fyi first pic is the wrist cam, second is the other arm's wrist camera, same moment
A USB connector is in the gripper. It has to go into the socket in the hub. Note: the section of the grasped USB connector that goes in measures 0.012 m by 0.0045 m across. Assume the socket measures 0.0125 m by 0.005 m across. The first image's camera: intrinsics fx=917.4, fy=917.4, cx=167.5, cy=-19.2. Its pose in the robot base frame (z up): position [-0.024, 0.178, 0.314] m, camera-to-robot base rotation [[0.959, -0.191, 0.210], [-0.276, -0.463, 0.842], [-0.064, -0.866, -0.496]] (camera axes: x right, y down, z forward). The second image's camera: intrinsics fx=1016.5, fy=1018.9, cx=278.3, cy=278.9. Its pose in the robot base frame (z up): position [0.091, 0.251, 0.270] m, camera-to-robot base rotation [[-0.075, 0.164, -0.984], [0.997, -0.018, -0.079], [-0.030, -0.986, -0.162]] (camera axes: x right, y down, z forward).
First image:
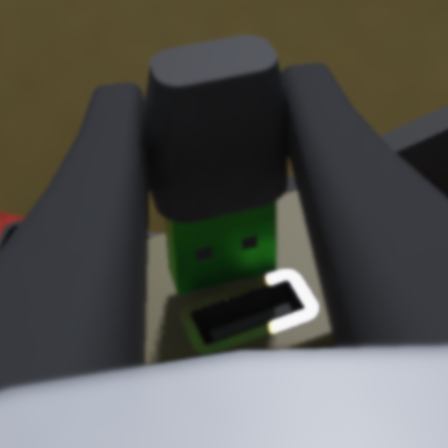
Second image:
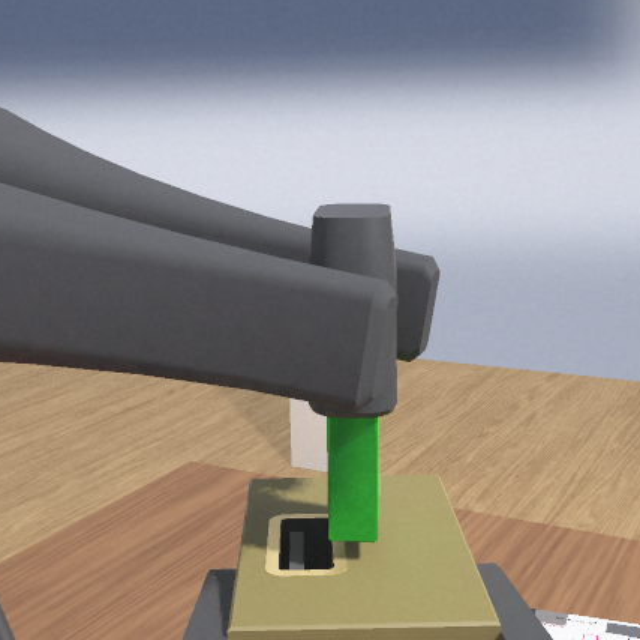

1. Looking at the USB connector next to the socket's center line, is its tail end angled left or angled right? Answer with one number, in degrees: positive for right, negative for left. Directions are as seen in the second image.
+1
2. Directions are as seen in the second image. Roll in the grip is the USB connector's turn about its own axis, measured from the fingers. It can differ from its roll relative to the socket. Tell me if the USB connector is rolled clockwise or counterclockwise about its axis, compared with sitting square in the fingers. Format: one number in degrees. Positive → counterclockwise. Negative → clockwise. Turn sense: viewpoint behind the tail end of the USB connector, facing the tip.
+13
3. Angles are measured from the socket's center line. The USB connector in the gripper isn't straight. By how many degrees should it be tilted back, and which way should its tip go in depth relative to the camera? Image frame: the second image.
2°, tip toward the camera
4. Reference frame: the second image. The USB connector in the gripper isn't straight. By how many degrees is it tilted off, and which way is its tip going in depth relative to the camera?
2°, tip away from the camera
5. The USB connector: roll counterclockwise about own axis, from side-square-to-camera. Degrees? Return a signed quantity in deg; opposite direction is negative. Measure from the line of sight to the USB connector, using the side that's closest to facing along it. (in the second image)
-2
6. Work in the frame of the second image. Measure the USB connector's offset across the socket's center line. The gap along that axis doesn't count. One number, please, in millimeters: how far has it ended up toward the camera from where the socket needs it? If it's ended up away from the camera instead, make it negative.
-1.1 mm
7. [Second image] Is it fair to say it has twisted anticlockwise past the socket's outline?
No
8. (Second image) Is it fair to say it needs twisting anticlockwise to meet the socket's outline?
Yes
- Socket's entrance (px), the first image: (248, 311)
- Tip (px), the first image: (222, 270)
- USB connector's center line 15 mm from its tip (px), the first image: (218, 170)
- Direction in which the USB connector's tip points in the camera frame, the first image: [0.06, 0.87, 0.49]
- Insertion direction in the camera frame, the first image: [0.09, 0.86, 0.51]
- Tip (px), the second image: (355, 516)
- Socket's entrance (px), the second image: (305, 542)
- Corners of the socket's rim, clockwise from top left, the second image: (280, 519), (330, 518), (334, 569), (278, 571)
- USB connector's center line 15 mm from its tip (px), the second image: (354, 364)
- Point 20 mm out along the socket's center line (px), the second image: (299, 336)
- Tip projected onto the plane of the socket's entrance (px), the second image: (355, 537)
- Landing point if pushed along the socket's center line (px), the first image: (223, 282)
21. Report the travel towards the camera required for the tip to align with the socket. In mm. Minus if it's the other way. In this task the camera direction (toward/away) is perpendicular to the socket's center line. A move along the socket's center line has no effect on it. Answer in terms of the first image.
+4.2
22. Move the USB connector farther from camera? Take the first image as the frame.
No
